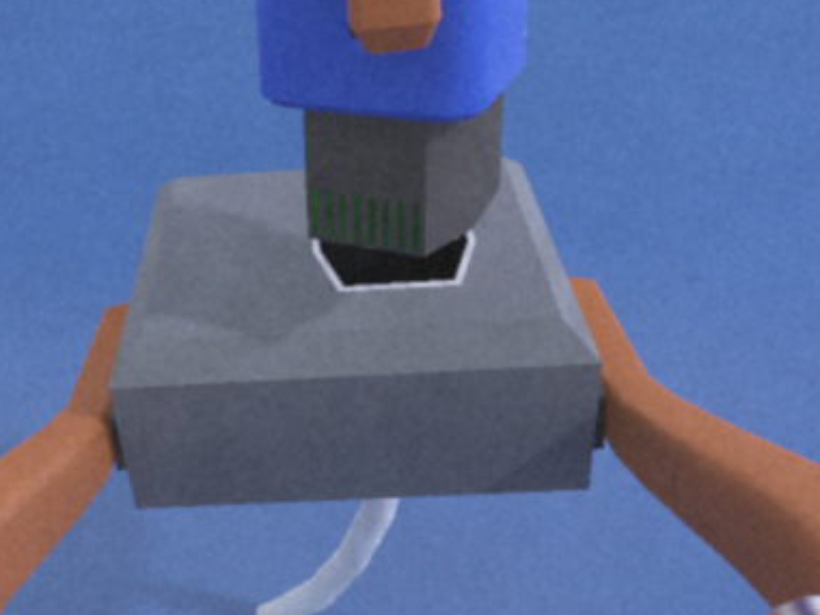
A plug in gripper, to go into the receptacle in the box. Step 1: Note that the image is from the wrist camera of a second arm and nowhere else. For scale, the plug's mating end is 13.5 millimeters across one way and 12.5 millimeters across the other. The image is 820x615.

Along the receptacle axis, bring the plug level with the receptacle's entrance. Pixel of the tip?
[399, 301]
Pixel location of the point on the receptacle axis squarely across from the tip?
[389, 154]
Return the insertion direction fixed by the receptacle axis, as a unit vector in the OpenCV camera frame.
[0.09, 0.86, 0.49]
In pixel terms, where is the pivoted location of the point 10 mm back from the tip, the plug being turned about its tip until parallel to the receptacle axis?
[392, 93]
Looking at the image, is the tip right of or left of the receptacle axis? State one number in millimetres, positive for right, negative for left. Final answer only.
+0.4
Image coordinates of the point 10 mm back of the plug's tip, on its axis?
[396, 86]
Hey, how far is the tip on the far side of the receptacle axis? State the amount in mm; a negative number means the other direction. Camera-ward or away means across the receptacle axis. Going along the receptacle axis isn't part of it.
-9.2
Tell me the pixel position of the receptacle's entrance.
[392, 237]
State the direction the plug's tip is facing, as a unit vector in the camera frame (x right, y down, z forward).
[0.05, 0.93, 0.36]
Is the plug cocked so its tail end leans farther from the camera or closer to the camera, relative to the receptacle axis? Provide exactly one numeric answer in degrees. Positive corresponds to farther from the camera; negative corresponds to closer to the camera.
+9
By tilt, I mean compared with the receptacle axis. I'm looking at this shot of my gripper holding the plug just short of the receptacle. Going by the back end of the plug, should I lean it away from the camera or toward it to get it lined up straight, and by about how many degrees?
Toward the camera, 9°
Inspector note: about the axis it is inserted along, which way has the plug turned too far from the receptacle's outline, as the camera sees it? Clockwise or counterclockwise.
clockwise
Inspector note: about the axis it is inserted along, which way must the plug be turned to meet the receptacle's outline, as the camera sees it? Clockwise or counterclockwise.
counterclockwise
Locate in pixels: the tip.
[396, 213]
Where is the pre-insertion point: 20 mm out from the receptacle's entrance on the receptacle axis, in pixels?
[384, 24]
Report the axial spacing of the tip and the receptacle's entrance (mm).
8.3 mm
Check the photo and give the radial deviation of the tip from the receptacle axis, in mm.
9.2 mm
